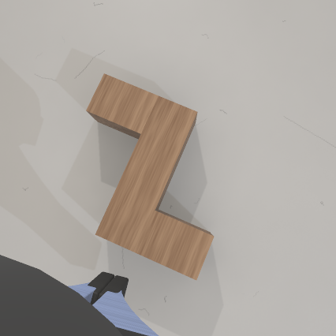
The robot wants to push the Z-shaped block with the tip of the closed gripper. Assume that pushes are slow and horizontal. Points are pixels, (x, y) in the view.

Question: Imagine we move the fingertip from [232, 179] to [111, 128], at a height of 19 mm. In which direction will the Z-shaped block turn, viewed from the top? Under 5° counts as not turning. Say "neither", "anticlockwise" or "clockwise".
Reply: anticlockwise
